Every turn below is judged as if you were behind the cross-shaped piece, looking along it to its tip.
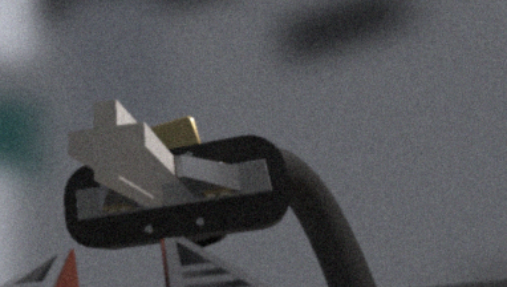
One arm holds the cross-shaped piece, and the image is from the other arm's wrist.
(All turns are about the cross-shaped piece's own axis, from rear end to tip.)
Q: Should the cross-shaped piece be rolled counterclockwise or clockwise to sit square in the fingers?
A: Clockwise
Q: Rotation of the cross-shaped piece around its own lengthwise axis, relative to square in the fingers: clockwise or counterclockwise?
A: Counterclockwise
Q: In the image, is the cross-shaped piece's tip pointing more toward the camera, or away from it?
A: Toward
